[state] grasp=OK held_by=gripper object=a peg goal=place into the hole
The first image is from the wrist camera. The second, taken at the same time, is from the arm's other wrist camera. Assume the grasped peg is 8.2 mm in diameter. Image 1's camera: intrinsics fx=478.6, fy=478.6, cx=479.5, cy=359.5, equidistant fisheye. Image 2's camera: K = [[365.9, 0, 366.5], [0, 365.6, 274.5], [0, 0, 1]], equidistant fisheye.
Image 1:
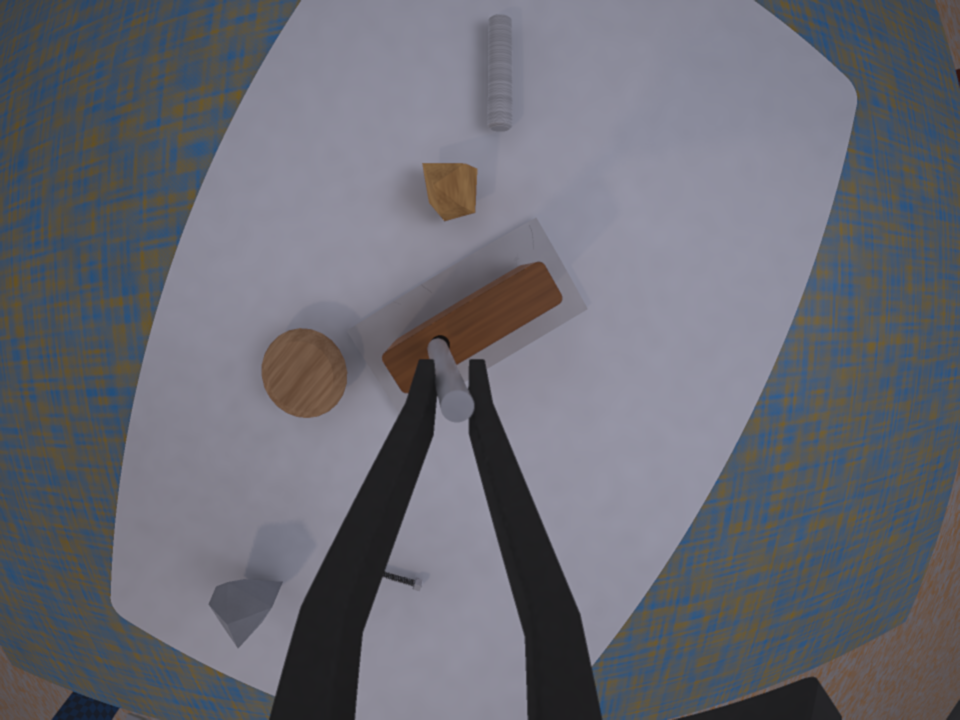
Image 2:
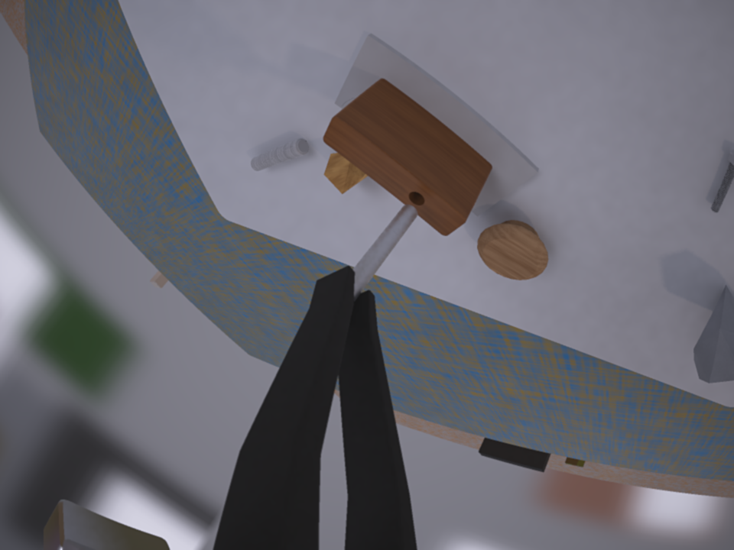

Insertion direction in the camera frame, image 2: [0.49, -0.73, 0.47]
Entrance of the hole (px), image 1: (440, 345)
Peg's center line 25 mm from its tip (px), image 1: (441, 361)
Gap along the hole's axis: 9.2 mm
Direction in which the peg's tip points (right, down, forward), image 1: [-0.15, -0.20, 0.97]
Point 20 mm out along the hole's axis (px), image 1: (439, 352)
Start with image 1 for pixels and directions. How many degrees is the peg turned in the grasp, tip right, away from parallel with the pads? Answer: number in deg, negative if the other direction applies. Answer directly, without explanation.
-8
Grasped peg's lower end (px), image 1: (437, 348)
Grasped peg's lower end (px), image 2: (409, 211)
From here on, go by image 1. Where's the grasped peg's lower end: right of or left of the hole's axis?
Left
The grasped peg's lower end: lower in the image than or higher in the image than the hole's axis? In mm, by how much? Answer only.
0.2 mm lower
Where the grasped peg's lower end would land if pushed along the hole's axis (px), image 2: (417, 199)
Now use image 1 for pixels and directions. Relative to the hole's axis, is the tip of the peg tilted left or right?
Left
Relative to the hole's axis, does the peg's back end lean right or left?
Right
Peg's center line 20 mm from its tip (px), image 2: (390, 237)
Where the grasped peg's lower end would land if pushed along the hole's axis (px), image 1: (438, 345)
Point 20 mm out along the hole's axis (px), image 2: (398, 225)
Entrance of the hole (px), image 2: (416, 198)
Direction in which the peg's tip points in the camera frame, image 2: [0.50, -0.67, 0.54]
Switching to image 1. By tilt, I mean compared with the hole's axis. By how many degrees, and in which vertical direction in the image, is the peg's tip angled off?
2° up
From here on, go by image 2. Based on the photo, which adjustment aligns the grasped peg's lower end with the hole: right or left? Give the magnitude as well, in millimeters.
0.8 mm left
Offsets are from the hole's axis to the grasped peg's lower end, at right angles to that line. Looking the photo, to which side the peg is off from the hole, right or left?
Right
